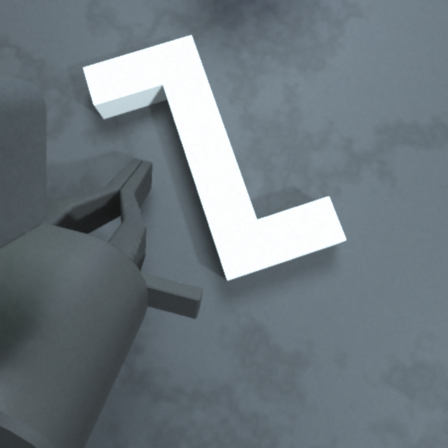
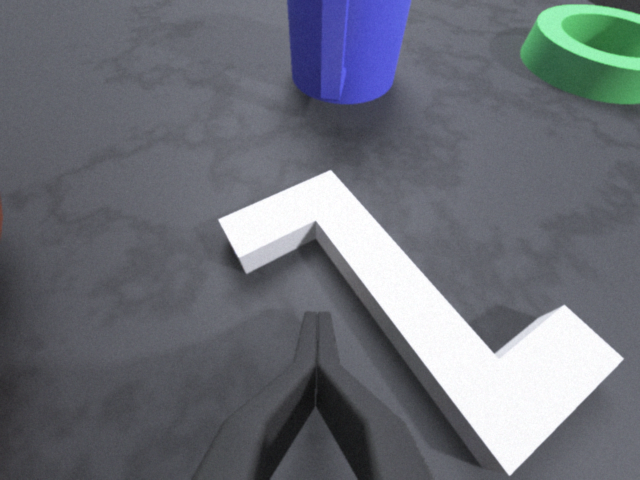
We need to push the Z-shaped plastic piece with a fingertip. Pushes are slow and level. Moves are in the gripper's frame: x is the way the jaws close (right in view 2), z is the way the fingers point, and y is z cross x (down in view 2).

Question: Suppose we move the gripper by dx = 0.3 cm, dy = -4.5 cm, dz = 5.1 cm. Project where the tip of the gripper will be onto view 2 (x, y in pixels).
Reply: [325, 200]

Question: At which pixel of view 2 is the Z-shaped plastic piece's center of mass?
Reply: [390, 288]

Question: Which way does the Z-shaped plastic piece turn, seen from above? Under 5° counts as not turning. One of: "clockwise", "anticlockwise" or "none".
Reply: clockwise
